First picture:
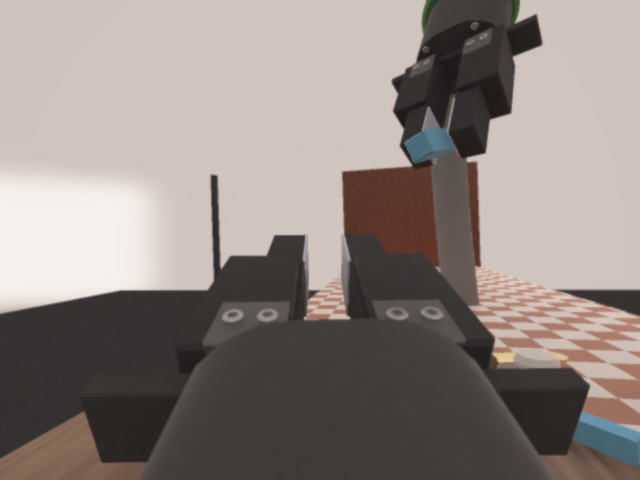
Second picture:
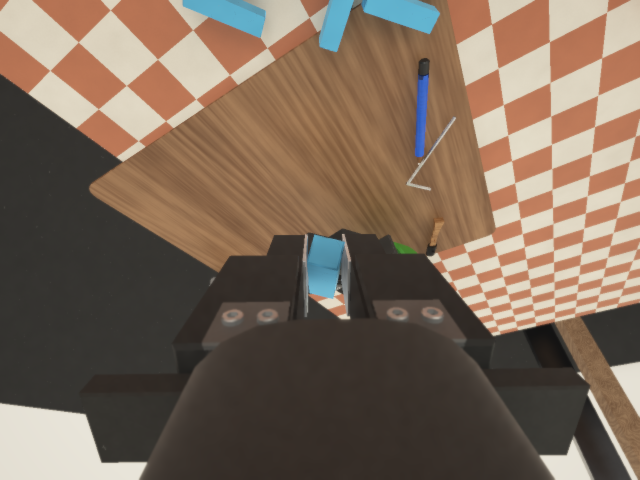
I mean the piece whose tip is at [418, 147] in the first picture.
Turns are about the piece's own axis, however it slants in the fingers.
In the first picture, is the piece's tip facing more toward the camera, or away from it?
Toward
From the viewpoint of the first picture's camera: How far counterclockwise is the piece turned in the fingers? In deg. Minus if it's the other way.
15
